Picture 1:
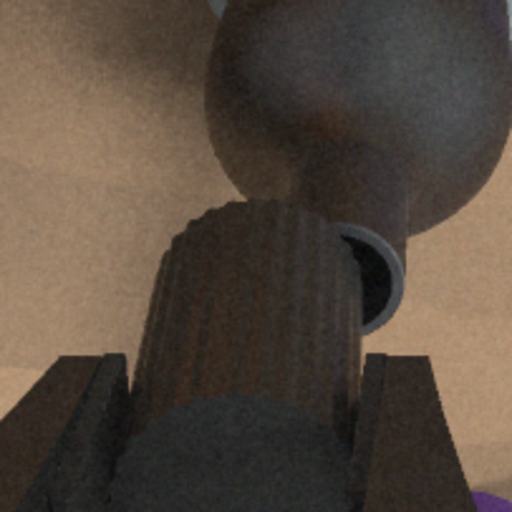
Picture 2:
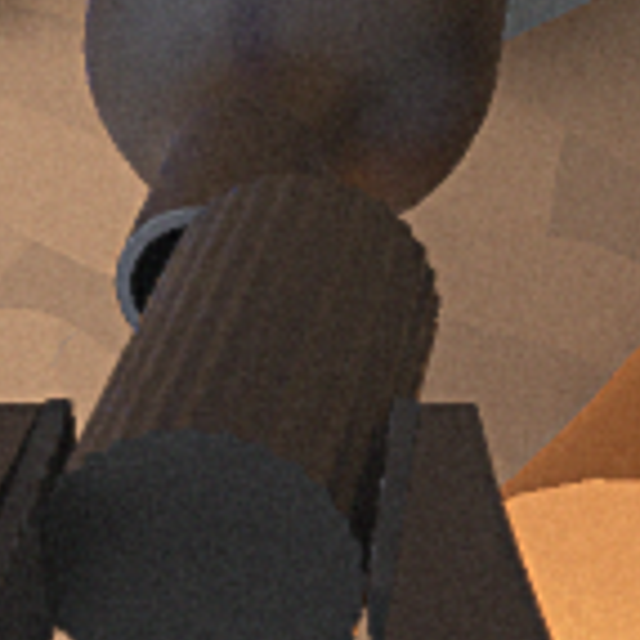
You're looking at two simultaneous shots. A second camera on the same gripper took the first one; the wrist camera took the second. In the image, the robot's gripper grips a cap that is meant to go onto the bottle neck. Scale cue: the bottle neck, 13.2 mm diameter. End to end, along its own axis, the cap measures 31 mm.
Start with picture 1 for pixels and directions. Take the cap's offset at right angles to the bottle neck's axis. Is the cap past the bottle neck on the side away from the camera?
Yes

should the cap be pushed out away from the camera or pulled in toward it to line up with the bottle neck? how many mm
pulled in toward the camera, 1.4 mm

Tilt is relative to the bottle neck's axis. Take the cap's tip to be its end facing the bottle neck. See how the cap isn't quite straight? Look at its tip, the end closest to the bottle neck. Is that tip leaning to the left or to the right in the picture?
Left

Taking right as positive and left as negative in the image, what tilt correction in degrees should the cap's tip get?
3°

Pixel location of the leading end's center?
[259, 289]

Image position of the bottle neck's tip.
[337, 283]

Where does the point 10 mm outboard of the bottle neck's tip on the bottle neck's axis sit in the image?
[330, 343]

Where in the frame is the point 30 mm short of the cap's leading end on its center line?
[236, 496]

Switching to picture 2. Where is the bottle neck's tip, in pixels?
[203, 289]

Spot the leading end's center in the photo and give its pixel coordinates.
[304, 295]

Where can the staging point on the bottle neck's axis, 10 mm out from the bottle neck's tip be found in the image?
[174, 367]

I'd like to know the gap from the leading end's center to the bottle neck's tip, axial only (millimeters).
0.7 mm

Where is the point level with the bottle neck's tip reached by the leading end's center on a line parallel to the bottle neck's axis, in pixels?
[306, 290]

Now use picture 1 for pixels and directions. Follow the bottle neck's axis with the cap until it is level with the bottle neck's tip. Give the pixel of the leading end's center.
[259, 285]
